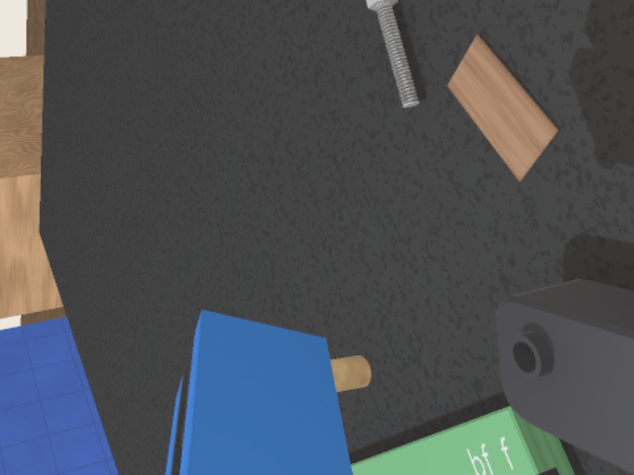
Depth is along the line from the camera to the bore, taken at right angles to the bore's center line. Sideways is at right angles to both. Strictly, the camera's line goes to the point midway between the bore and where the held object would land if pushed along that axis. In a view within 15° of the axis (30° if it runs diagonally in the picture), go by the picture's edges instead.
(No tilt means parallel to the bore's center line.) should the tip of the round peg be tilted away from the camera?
no

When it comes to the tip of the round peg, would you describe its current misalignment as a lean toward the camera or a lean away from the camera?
Away

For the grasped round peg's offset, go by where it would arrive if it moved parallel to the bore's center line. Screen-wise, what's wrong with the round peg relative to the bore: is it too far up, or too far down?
It's too far up on the screen.

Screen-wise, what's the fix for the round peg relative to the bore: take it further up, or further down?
Take it further down on the screen.

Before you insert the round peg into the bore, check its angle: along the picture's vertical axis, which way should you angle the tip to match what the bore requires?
Up

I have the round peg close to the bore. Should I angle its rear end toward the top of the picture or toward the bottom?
Bottom

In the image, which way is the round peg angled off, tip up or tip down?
Tip down
